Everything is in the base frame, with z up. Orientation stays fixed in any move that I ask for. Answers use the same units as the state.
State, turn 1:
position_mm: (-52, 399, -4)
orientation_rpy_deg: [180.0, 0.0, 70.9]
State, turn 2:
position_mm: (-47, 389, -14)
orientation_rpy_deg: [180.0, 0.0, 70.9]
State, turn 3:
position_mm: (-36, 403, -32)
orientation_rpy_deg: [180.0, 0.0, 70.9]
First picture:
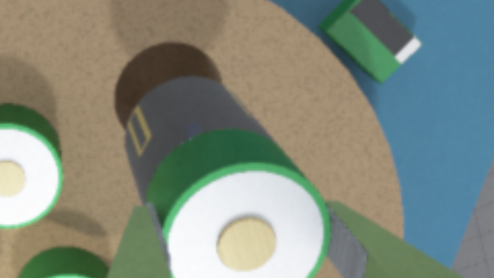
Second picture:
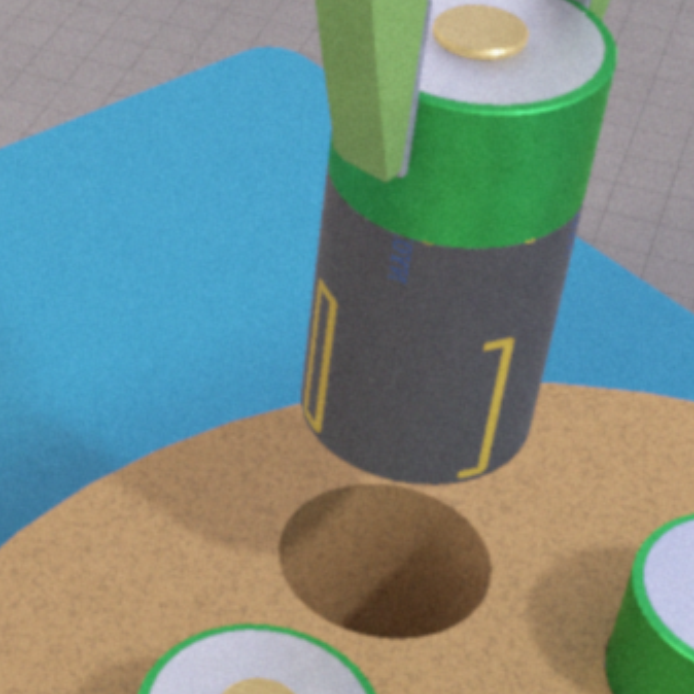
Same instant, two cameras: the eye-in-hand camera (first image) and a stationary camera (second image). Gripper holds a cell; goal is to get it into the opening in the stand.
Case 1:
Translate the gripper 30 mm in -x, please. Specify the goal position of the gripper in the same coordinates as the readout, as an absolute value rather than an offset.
(-66, 403, -32)

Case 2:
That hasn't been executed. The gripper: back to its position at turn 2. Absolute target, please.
(-47, 389, -14)

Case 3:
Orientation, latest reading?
[180.0, 0.0, 70.9]
